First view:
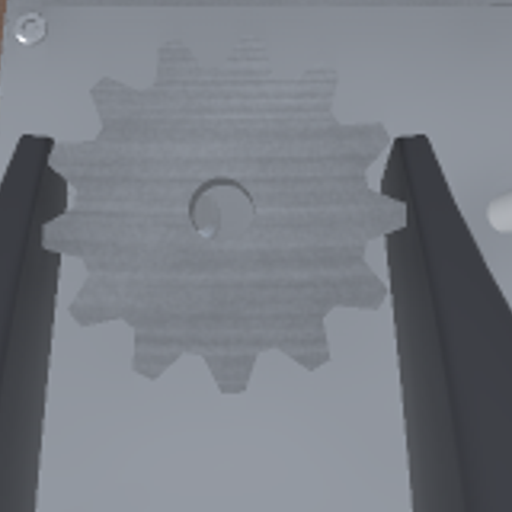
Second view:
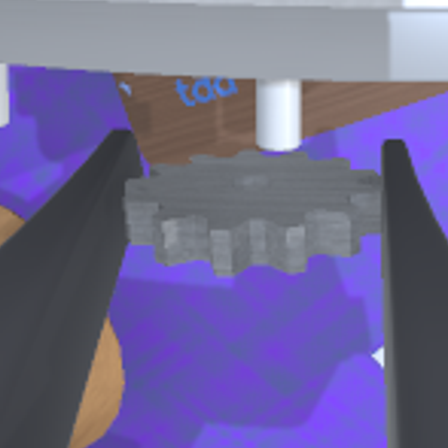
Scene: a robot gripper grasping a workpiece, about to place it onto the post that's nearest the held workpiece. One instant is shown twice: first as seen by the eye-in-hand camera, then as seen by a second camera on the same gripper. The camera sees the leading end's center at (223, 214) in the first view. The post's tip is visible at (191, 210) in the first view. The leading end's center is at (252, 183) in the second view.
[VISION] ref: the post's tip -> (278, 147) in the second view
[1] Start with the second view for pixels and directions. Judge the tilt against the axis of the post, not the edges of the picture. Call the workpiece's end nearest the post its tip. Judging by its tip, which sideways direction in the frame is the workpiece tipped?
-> Left

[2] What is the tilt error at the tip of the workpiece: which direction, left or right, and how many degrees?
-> Left, 2°
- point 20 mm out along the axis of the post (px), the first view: (184, 195)
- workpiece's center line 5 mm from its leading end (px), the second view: (253, 207)
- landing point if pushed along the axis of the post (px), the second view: (251, 147)
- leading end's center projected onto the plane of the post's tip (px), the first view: (223, 218)
